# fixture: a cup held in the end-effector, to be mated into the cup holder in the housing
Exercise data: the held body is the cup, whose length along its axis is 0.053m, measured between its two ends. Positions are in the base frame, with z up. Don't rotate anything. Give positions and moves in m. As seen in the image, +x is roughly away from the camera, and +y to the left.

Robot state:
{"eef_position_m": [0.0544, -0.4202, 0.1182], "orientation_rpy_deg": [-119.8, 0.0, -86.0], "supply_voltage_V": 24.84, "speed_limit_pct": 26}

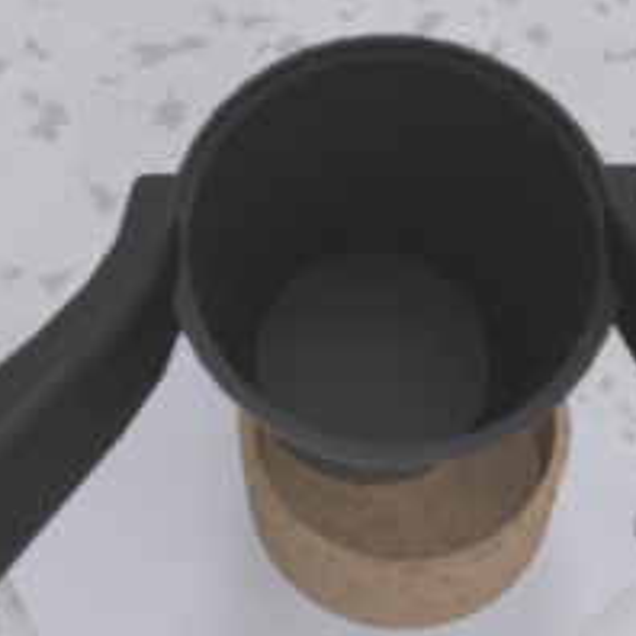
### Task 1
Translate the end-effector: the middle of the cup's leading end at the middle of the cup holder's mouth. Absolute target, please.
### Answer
[0.0479, -0.4254, 0.1141]
